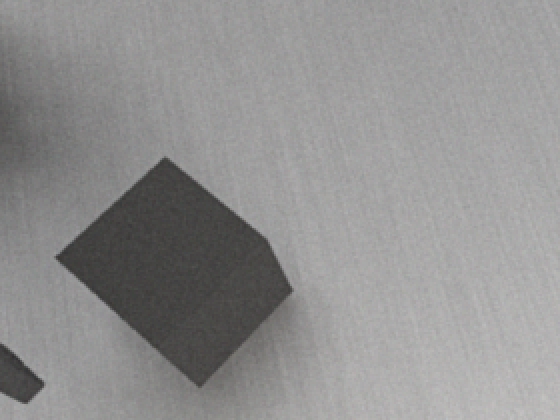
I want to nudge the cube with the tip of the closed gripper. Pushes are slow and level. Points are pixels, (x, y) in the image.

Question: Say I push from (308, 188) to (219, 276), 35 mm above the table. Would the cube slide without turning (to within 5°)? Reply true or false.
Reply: false
